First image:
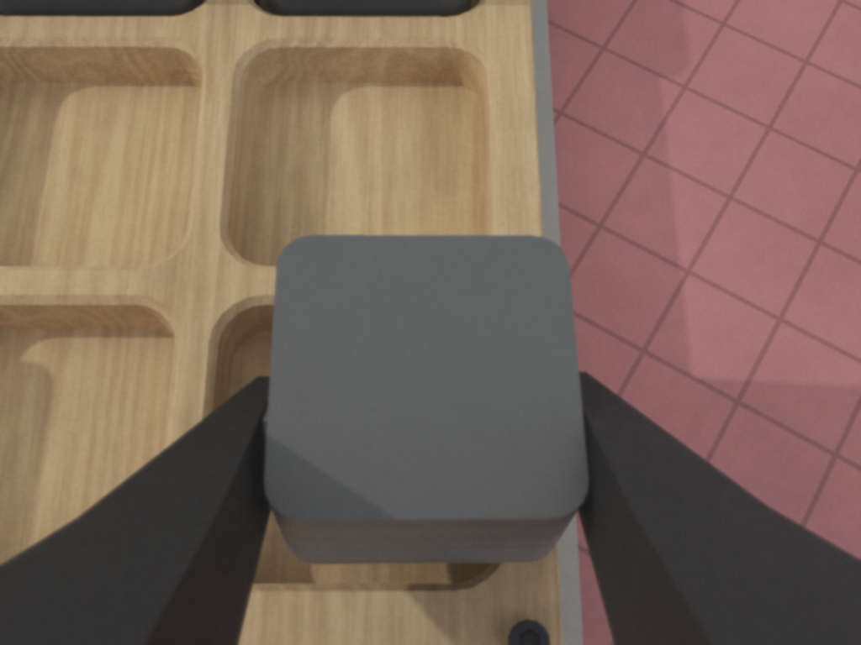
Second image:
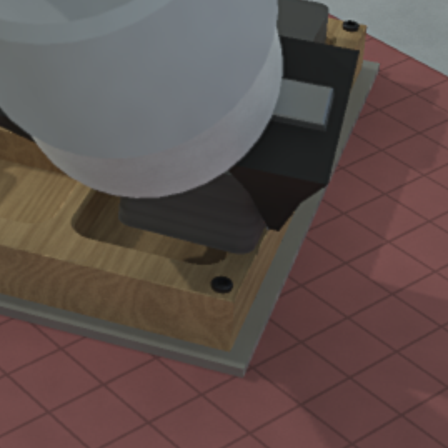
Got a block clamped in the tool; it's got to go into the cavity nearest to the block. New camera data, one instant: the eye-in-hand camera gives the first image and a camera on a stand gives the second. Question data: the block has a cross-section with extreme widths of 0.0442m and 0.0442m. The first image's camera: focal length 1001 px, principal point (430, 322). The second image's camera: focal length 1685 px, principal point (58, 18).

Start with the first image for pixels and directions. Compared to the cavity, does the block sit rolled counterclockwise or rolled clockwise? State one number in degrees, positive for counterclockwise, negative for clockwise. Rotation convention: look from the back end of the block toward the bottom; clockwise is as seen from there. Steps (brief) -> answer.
Across its bottom, its midline runs from (288, 431) to (551, 430)
Matched to the cavity, that would run from (288, 429) to (552, 432)
So it's rolled about 1° counterclockwise
So: +1
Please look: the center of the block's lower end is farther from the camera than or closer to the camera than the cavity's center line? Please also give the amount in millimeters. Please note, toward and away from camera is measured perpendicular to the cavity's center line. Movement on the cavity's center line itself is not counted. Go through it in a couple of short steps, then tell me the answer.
The first image: bottom at (420, 430), cavity at (353, 434)
The second image: bottom at (200, 205), cavity at (166, 207)
Let g be the gap along the axis, d the offset away from the first image's camera, and s the offset to the right in the first image
s ≈ 11.3 mm
In the first image it looks -2.2 mm out along the axis: 0.29 g + 0.95 d - 0.11 s = -2.2
In the second image it looks 1.2 mm out along the axis: 0.83 g + 0.56 d - 0.07 s = 1.2
Solving: g = 3.9 mm, d = -2.2 mm
So: Closer, 2.2 mm
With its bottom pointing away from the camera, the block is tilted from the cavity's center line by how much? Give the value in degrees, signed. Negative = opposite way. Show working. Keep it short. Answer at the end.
Bottom at (420, 430)
20 mm back along its center line: (424, 385)
If it were straight, that would be at (419, 392)
The difference has a component of 6.7 px farther from the camera
At about 6.37 px/mm, that's 6.7 / 6.37 = 1.1 mm
Its back end leans asin(1.1 / 20) = 3° that way, so its bottom points closer to the camera
So: -3
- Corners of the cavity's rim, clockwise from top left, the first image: (220, 301), (494, 301), (502, 582), (195, 582)
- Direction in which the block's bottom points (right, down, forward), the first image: [-0.03, 0.44, 0.90]
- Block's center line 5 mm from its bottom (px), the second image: (202, 192)
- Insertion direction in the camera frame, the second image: [-0.02, 0.88, 0.47]
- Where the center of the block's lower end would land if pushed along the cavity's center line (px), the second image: (199, 215)
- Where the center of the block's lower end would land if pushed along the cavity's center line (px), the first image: (420, 437)
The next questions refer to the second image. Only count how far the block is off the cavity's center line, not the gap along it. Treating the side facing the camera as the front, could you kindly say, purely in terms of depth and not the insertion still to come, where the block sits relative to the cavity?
In front of it
